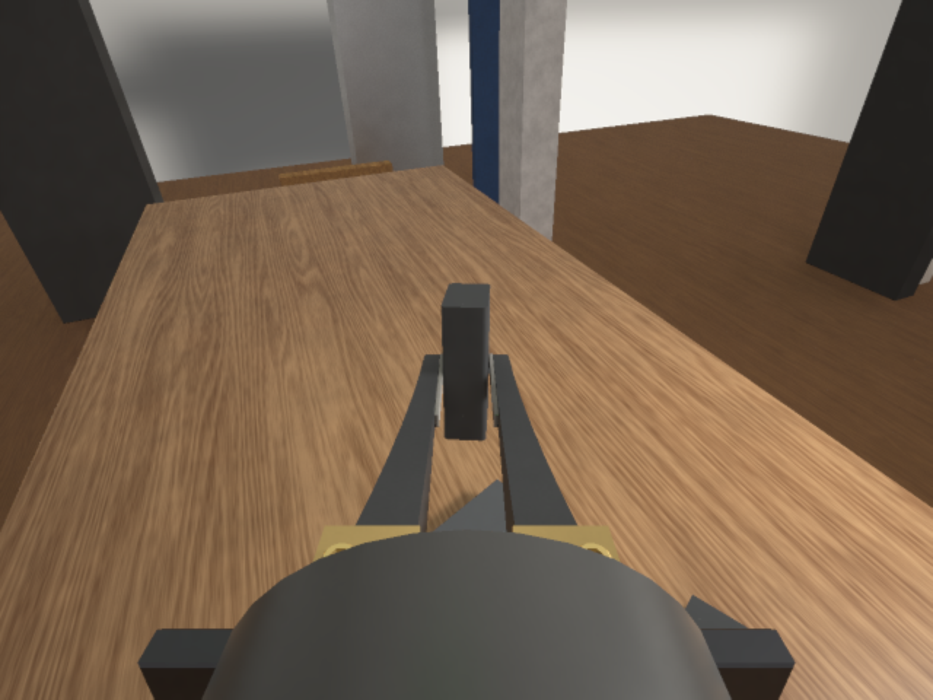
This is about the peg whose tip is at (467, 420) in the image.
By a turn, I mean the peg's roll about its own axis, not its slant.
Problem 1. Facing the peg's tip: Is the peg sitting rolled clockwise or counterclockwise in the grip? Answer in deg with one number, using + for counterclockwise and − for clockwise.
4
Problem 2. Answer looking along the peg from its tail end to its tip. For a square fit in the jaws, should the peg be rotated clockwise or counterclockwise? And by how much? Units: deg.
Counterclockwise, 4 degrees
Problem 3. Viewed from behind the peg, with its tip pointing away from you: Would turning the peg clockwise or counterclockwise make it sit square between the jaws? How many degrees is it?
Counterclockwise, 4 degrees
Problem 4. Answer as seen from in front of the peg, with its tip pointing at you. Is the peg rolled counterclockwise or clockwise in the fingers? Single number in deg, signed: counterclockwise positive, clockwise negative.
4
